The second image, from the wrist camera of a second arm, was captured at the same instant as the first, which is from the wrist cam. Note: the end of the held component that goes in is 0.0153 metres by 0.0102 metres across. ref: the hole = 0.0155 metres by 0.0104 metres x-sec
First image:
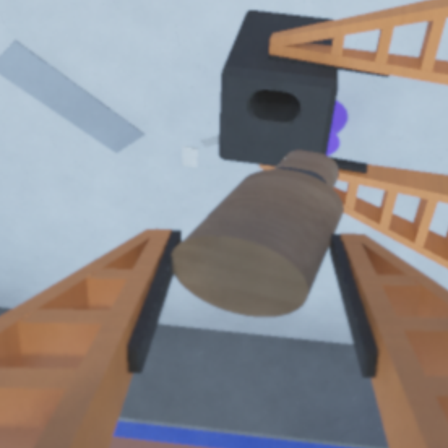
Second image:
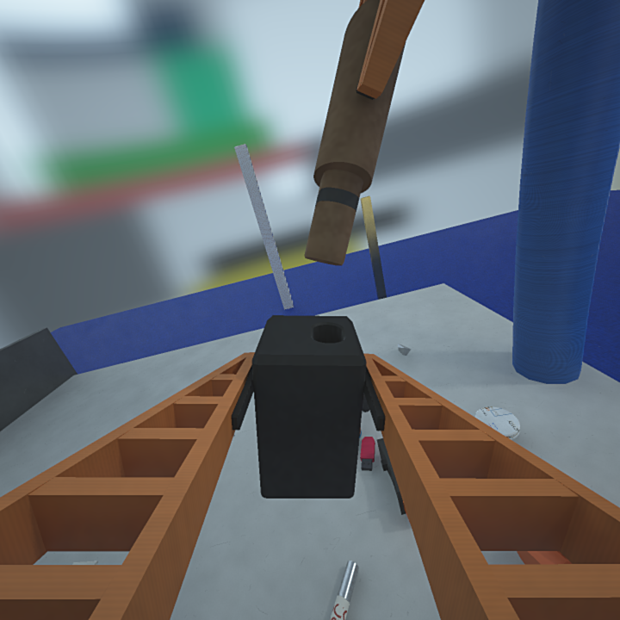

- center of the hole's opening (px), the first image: (274, 107)
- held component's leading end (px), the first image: (310, 169)
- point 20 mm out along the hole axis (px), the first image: (268, 142)
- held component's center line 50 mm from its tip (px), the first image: (245, 264)
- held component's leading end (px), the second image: (322, 261)
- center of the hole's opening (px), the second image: (327, 331)
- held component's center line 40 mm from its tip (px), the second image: (359, 105)
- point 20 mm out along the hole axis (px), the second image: (329, 274)
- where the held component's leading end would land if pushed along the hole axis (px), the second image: (320, 348)
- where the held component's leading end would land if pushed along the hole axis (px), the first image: (313, 120)

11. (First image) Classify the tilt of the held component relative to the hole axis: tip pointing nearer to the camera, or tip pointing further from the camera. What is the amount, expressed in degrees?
further, 13 deg

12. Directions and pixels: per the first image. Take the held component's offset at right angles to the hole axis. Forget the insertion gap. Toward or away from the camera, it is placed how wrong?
Too far away from the camera

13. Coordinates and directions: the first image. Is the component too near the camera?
No

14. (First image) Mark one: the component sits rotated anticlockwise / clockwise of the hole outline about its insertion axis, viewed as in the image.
anticlockwise

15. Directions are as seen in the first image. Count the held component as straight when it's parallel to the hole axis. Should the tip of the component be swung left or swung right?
It should be swung left.

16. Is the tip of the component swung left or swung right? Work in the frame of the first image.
It's swung right.
